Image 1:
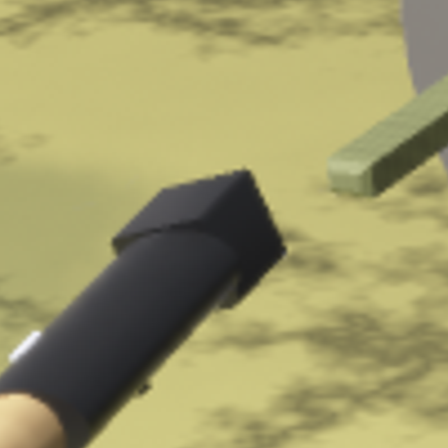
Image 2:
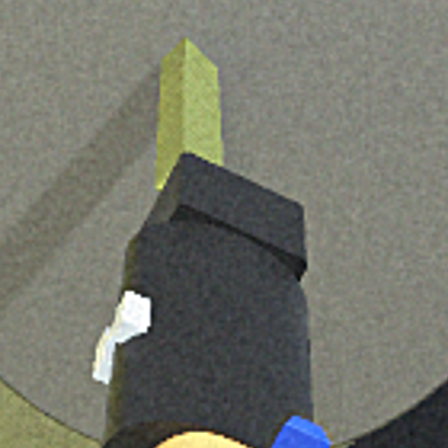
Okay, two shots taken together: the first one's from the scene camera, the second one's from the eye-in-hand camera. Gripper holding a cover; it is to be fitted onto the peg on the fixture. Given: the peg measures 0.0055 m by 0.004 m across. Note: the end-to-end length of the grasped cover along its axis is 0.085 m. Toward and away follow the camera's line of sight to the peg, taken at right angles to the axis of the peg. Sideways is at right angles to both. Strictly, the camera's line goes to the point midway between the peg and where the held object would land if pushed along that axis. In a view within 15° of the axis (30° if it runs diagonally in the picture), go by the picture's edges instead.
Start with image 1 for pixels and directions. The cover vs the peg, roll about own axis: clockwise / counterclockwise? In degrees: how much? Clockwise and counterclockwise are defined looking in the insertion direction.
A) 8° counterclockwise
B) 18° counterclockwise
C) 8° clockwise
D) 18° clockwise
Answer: B

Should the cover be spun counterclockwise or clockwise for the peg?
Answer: Clockwise

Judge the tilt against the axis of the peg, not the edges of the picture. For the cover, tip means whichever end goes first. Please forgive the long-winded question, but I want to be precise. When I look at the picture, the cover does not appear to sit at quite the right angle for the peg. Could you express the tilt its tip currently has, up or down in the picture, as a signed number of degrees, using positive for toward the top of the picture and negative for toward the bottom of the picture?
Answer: +7°

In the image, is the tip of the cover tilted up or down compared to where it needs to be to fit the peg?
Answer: up

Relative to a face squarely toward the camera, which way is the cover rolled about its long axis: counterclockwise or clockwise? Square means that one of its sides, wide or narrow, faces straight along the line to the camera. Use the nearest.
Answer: clockwise
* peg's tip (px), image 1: (345, 181)
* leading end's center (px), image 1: (224, 220)
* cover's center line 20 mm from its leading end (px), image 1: (139, 310)
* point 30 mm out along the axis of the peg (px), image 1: (203, 280)
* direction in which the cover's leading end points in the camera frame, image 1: [0.50, -0.42, 0.76]
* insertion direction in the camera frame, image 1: [0.58, -0.31, 0.75]
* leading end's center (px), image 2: (218, 226)
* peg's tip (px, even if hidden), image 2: (189, 195)
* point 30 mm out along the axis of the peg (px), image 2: (189, 288)
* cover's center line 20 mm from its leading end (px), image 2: (215, 327)
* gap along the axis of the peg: 23.8 mm
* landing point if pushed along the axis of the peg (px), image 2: (215, 159)
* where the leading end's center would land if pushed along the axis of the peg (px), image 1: (336, 143)

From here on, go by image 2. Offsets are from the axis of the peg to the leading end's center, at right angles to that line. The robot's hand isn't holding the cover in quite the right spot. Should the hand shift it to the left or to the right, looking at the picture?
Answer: It should shift it to the left.

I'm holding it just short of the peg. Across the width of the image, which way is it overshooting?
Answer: To the right.
